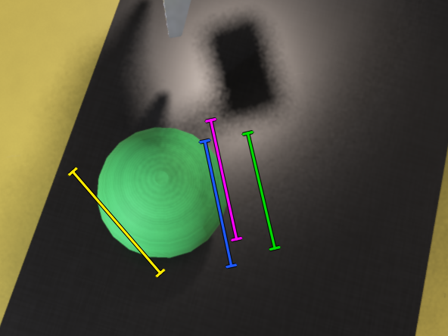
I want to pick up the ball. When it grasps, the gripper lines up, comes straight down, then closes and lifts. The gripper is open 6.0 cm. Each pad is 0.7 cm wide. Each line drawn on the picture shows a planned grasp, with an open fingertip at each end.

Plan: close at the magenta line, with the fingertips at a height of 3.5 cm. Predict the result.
It slips out as the fingers close.
